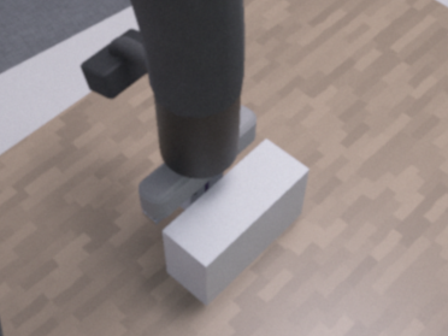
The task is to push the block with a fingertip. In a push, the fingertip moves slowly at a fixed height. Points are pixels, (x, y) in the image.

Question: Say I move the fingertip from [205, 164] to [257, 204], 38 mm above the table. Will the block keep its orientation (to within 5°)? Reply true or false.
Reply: false
